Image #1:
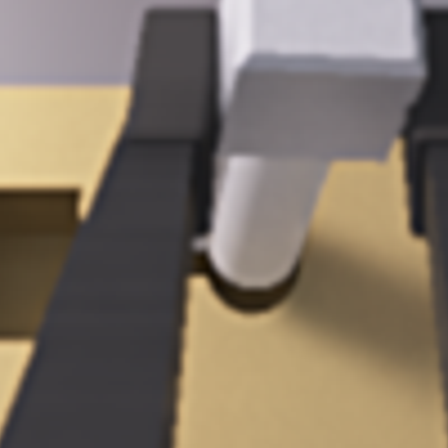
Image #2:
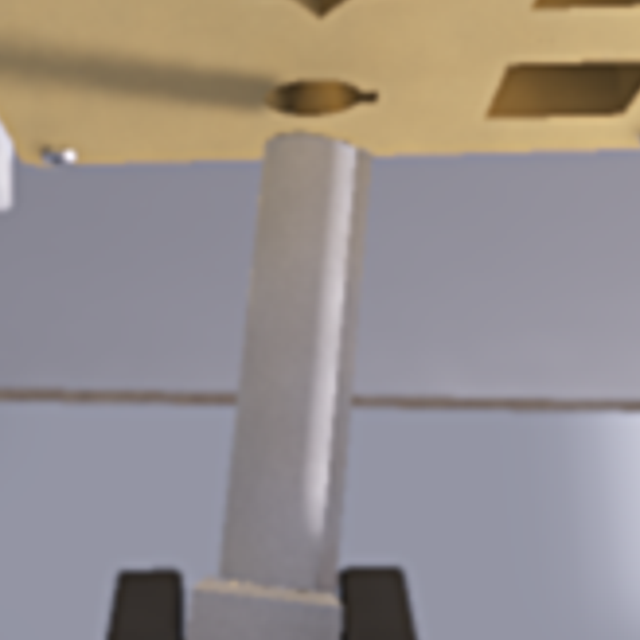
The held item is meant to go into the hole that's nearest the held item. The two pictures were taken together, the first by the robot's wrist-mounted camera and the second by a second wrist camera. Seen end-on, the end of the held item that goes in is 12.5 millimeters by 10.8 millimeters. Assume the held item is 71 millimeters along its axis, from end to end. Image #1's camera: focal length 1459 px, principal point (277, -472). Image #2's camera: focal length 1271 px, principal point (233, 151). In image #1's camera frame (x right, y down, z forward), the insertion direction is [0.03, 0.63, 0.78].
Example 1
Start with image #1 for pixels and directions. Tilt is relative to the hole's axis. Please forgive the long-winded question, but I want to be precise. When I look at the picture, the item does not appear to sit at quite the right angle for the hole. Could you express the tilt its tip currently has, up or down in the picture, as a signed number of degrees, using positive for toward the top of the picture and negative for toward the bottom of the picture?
-3°

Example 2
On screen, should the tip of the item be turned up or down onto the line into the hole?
up

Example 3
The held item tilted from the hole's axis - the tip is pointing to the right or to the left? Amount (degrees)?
8° left

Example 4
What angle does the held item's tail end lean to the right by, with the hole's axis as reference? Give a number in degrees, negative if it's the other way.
8

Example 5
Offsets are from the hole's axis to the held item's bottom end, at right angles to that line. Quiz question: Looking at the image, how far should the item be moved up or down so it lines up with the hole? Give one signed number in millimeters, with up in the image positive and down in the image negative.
-1.3 mm

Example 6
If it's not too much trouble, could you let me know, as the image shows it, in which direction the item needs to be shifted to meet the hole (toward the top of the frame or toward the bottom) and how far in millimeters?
Toward the bottom of the frame, 1.3 mm

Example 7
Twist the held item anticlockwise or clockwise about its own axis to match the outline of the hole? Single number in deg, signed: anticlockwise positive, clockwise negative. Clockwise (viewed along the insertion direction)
0
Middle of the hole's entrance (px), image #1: (252, 261)
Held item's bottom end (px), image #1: (254, 239)
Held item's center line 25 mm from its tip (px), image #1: (275, 166)
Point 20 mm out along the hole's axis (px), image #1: (243, 218)
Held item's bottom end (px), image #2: (310, 144)
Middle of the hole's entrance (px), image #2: (313, 98)
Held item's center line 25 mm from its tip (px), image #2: (290, 358)
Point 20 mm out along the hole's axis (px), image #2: (320, 264)
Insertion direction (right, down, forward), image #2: [-0.02, -0.94, 0.34]
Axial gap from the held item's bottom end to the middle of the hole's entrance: 5.2 mm
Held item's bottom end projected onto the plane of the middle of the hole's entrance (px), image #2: (308, 102)
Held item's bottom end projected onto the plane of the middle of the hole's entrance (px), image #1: (256, 249)

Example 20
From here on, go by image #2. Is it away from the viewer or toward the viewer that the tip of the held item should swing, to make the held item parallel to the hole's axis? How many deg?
3° away

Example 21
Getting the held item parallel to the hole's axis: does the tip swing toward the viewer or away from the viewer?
Away
